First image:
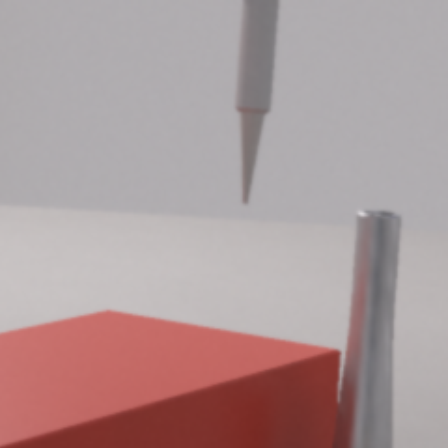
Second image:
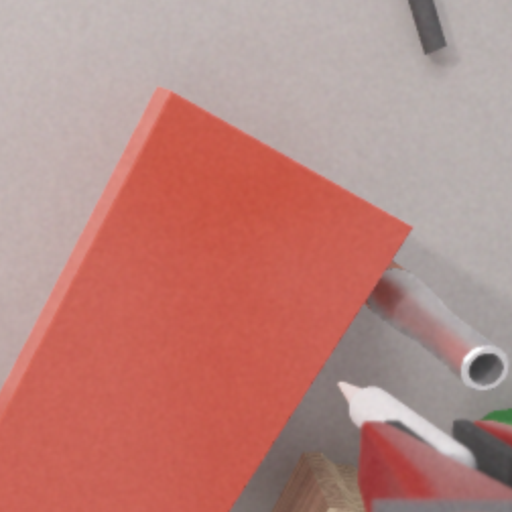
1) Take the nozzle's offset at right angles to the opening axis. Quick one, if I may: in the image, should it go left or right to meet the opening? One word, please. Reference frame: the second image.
right
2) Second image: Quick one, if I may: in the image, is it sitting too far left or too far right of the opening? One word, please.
left
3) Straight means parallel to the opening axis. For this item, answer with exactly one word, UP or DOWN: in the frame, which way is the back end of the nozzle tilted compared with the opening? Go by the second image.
UP
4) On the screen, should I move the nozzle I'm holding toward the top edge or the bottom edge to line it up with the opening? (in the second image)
top
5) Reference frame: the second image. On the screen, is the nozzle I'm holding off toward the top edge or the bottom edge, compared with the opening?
bottom
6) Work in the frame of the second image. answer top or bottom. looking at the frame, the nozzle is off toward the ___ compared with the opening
bottom
